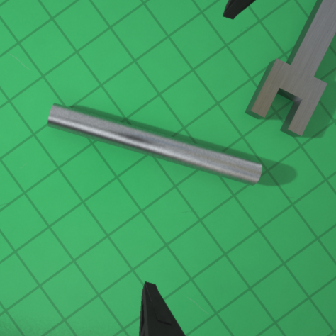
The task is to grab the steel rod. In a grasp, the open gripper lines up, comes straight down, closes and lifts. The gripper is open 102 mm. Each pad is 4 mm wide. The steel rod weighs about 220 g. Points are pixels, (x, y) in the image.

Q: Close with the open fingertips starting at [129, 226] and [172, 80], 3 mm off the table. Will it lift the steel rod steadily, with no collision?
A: Yes
